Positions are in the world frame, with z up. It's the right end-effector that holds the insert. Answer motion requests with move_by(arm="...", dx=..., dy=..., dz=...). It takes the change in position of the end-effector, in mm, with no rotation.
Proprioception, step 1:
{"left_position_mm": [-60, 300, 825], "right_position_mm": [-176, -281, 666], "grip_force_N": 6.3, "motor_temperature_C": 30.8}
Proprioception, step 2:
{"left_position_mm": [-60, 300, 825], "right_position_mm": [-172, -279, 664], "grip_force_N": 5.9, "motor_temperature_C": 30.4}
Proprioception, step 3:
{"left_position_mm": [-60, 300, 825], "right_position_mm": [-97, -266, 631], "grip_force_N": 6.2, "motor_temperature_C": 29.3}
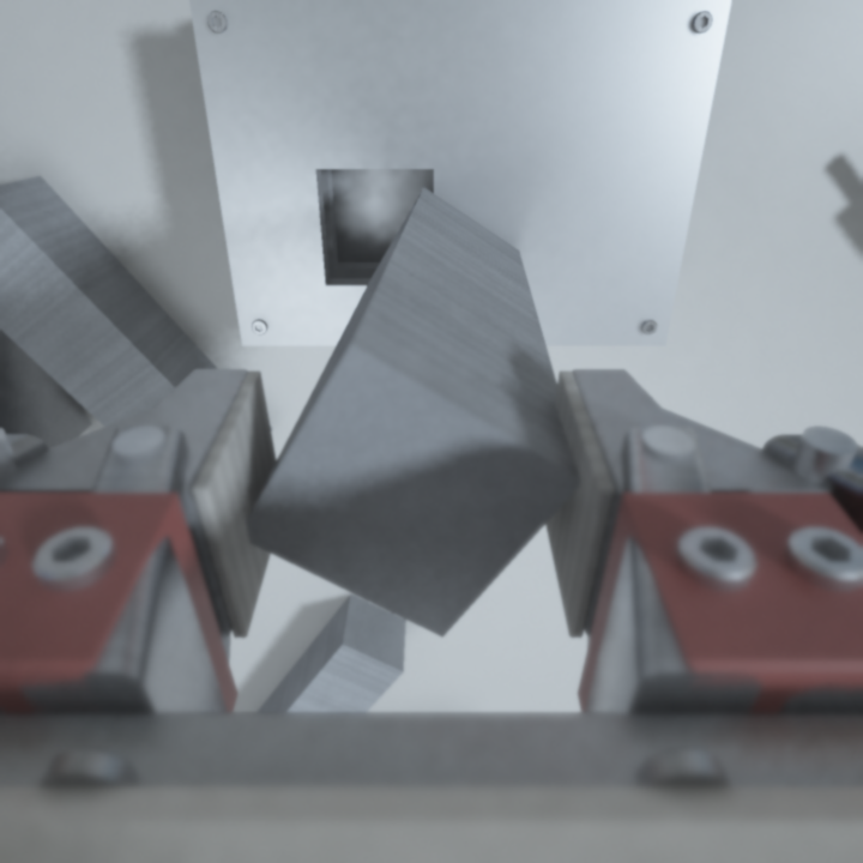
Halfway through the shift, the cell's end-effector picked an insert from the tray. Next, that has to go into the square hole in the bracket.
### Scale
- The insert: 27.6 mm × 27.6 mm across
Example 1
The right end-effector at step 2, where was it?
[-172, -279, 664]
